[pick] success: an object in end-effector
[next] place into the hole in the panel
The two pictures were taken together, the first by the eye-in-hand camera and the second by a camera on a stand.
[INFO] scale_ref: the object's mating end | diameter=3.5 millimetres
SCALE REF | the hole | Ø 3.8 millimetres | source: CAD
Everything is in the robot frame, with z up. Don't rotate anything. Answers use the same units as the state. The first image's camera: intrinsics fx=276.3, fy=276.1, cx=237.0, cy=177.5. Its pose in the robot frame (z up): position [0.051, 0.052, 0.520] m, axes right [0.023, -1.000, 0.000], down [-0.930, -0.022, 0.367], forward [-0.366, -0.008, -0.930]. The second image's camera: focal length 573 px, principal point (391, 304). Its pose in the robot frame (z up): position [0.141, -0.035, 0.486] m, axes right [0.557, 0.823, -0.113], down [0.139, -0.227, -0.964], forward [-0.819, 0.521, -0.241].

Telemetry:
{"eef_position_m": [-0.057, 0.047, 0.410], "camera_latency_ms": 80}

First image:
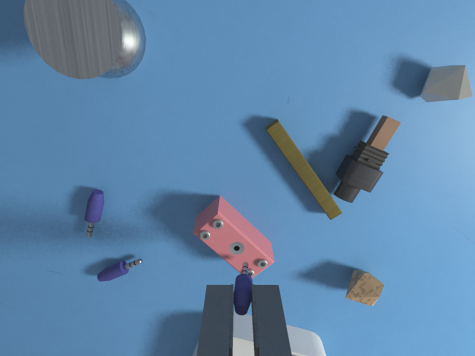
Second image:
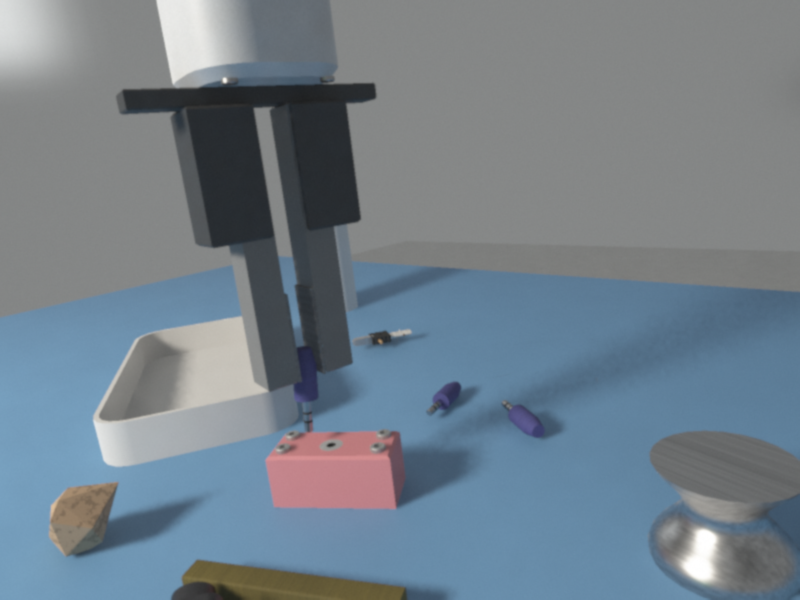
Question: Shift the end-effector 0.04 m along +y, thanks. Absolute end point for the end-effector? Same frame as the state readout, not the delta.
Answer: [-0.057, 0.087, 0.410]
